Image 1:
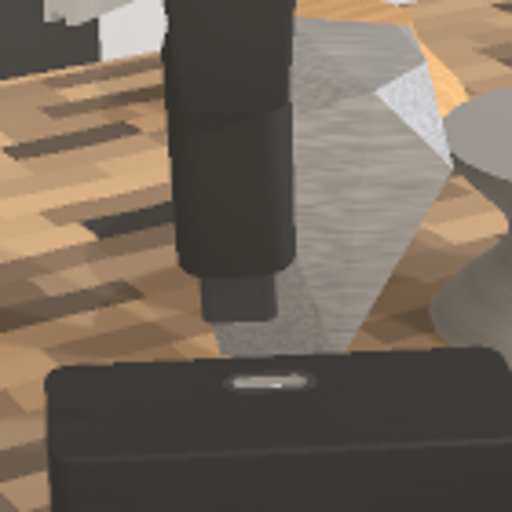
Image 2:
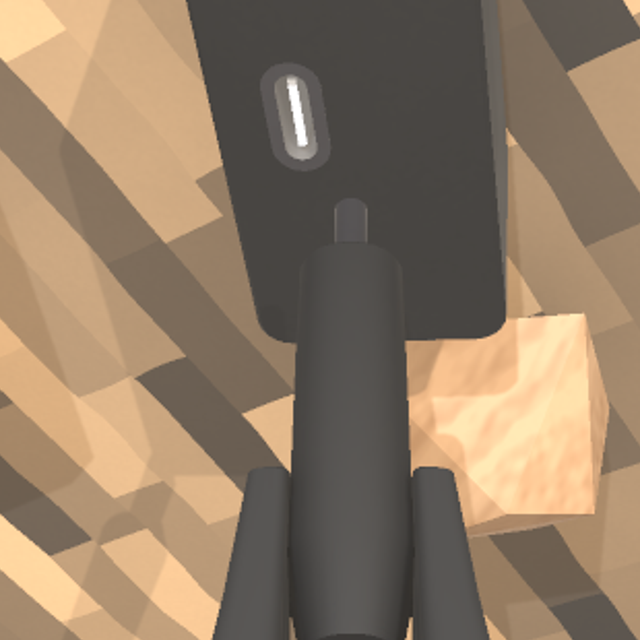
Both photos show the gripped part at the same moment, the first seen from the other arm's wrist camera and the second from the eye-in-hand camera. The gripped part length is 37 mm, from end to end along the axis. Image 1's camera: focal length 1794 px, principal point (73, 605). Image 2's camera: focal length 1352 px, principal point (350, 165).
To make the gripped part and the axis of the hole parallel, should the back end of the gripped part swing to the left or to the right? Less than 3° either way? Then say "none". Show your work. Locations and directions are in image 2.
Tip at (350, 236)
30 mm back along its center line: (350, 568)
If it were straight, that would be at (301, 549)
The difference has a component of 52.8 px to the right
At about 16.43 px/mm, that's 52.8 / 16.43 = 3.2 mm
Its back end leans asin(3.2 / 30) = 6° that way, so its tip points to the left
Final answer: Left

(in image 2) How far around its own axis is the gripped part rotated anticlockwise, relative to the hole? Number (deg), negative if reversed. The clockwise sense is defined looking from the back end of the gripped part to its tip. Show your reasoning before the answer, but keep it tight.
Across its tip, its midline runs from (334, 236) to (366, 236)
Matched to the hole, that would run from (335, 237) to (366, 234)
So it's rolled about 7° clockwise
Final answer: -7

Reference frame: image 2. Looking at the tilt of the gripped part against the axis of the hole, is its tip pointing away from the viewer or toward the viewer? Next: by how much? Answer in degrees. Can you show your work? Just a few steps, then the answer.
If it were straight, the gripped part would be seen about 40° from end-on
It's seen about 43° from end-on
Its back end leans 43 - 40 = 3° away from the viewer, so its tip points toward the viewer
Final answer: Toward, 3°

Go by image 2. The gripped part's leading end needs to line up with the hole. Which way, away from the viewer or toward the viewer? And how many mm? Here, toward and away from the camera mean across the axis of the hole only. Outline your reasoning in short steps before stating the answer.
Image 2: tip at (350, 236), hole at (296, 118)
Image 1: tip at (239, 317), hole at (270, 382)
Let g be the gap along the axis, d the offset away from image 2's camera, and s the offset to the right in image 2
s ≈ 6.2 mm
In image 2 it looks 8.0 mm out along the axis: 0.58 g + 0.82 d - 0.04 s = 8.0
In image 1 it looks 7.0 mm out along the axis: 0.89 g + 0.07 d - 0.45 s = 7.0
Solving: g = 10.8 mm, d = 2.4 mm
Final answer: Toward, 2.4 mm
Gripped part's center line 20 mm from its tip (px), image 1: (230, 147)
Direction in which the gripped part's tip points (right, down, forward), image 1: [0.10, 0.77, 0.63]
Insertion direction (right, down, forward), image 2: [0.10, -0.59, 0.80]
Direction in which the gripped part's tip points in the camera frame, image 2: [0.00, -0.64, 0.77]
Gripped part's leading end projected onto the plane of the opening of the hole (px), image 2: (363, 156)
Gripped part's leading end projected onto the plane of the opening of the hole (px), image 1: (238, 404)
